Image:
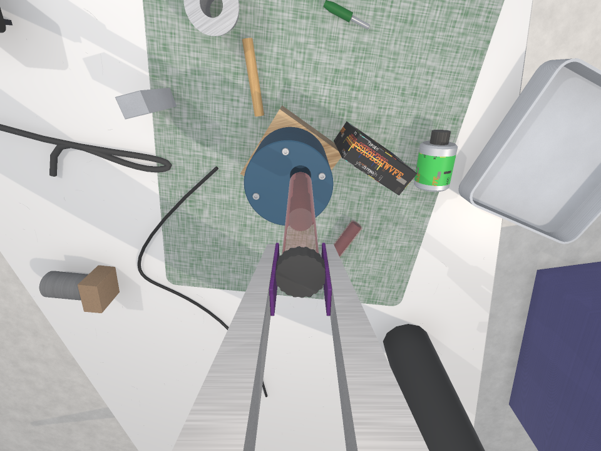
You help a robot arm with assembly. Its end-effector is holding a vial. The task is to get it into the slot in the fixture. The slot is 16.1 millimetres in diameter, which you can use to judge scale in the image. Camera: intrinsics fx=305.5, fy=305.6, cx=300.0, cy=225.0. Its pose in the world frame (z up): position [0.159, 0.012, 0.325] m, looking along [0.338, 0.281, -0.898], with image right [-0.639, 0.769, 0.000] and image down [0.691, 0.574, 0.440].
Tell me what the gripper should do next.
It's lined up and straight, so push it straight in.
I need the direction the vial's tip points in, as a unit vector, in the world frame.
[0.00, 0.00, -1.00]
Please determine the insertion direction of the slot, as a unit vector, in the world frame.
[0.00, 0.00, -1.00]
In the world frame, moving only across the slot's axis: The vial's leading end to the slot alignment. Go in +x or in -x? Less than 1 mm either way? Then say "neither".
neither
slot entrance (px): [300, 175]
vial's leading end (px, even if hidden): [300, 182]
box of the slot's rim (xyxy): [289, 165, 311, 186]
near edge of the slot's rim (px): [300, 165]
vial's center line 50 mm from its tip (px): [300, 210]
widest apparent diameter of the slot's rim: 21 px
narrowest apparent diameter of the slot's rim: 21 px
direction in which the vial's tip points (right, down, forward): [0.00, -0.44, 0.90]
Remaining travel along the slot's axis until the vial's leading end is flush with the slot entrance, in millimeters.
Can't tell exactly at this size: roughly 10 to 34 mm. A closer look would settle it.
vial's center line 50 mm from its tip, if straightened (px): [300, 210]
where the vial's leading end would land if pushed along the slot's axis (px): [300, 175]
